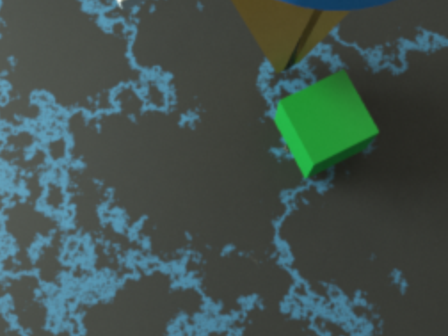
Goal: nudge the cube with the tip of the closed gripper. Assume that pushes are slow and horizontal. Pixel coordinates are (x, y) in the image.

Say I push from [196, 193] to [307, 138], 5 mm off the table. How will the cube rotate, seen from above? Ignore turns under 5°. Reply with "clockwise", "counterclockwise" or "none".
none

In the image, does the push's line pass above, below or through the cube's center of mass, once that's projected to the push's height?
Through it

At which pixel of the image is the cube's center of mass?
[324, 125]

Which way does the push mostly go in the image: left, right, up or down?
right
